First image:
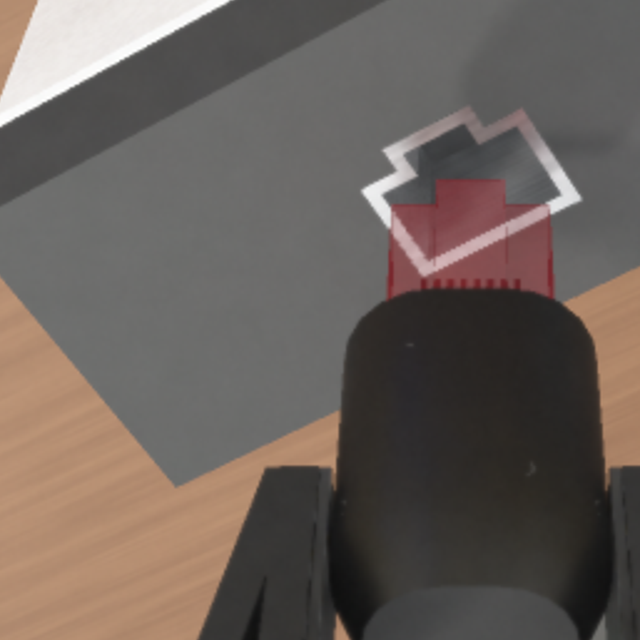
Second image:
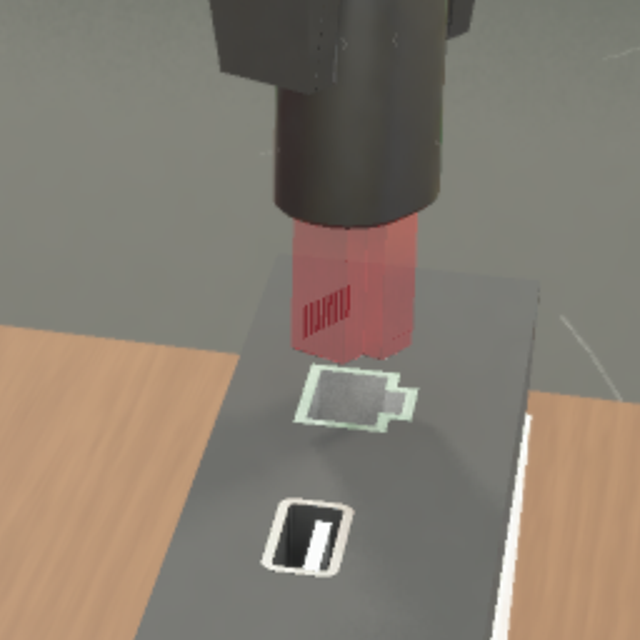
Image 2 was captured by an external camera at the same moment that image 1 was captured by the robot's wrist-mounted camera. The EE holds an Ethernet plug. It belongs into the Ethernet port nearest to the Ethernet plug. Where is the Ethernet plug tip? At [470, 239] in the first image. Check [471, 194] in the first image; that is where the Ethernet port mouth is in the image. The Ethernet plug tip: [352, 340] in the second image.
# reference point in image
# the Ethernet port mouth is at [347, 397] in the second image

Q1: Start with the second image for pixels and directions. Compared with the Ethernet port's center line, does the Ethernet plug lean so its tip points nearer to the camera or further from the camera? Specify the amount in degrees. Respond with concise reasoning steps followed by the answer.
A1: If it were straight, the Ethernet plug would be seen about 66° from end-on
It's seen about 67° from end-on
Its rear end leans 67 - 66 = 1° further from the camera, so its tip points nearer to the camera
So: 1° nearer
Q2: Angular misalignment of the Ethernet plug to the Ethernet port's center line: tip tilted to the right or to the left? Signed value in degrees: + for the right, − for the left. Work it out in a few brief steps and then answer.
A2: Tip at [352, 340]
30 mm back along its center line: [360, 55]
If it were straight, that would be at [373, 57]
The difference has a component of 13.3 px to the left
At about 10.4 px/mm, that's 13.3 / 10.4 = 1.3 mm
Its rear end leans asin(1.3 / 30) = 2° that way, so its tip points to the right
So: 2
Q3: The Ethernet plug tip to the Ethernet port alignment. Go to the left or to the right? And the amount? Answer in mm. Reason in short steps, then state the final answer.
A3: Tip at [352, 340], Ethernet port at [347, 397]
Gap along the axis ≈ 6.5 mm
Pushed straight in, it lands at [347, 397]
Its miss has a component of 0.1 px to the right
Scale that way ≈ 9.87 px/mm
Offset = 0.1 / 9.87 = 0.0 mm
So: 0.0 mm
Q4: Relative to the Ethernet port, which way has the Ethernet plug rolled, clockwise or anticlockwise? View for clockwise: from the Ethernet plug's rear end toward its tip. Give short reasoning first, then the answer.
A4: Across its tip, its midline runs from [317, 329] to [387, 351]
Matched to the Ethernet port, that would run from [308, 337] to [395, 343]
So it's rolled about 31° clockwise
So: clockwise
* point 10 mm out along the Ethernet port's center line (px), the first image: [470, 265]
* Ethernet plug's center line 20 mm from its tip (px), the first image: [470, 409]
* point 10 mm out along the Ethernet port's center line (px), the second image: [354, 308]
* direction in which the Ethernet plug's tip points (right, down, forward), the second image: [0.02, 0.91, 0.41]
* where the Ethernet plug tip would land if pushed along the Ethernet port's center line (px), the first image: [471, 194]
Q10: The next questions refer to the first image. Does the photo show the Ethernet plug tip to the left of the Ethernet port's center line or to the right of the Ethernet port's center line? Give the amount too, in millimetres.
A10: 0.0 mm
